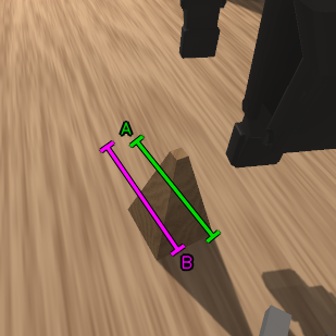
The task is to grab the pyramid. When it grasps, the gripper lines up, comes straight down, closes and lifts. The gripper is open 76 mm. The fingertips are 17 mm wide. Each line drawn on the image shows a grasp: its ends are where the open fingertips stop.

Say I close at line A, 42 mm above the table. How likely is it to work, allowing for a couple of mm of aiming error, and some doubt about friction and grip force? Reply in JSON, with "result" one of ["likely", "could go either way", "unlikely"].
{"result": "likely"}
